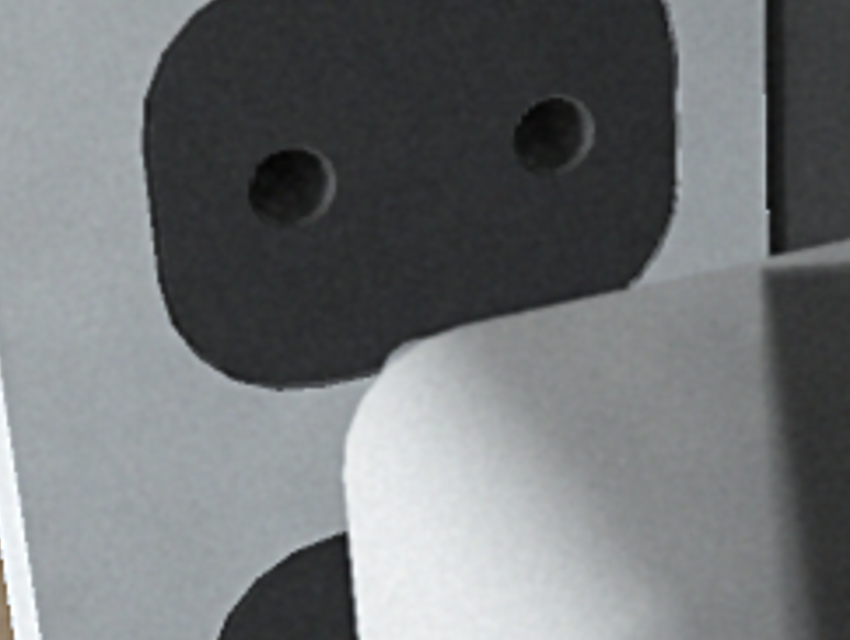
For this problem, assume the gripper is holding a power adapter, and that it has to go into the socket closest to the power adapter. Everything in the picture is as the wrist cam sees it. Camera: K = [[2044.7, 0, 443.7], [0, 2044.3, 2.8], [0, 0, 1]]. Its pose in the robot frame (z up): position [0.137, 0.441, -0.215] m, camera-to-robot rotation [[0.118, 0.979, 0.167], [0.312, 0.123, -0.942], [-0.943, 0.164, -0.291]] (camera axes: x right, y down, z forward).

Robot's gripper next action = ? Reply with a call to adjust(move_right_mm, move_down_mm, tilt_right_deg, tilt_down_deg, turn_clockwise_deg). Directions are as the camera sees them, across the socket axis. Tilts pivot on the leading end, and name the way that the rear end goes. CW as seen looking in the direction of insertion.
adjust(0.2, -0.2, 0, 0, 0)

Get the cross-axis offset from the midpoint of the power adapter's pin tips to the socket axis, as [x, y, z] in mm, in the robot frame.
[-0.2, 0.0, -0.2]

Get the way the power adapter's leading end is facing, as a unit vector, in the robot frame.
[-0.17, -0.99, 0.00]

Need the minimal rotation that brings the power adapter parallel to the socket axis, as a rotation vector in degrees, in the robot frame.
[0, 0, 0]

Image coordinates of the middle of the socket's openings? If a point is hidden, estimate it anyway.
(425, 161)

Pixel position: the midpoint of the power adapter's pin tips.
(574, 334)

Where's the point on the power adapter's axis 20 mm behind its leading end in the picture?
(735, 514)

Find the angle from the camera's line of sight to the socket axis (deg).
28 degrees

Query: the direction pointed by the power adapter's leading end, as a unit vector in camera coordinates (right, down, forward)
[-0.33, -0.28, 0.90]

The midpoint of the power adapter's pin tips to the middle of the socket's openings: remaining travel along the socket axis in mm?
27 mm

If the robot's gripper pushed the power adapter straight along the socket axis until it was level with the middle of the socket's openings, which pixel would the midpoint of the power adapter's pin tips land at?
(422, 164)
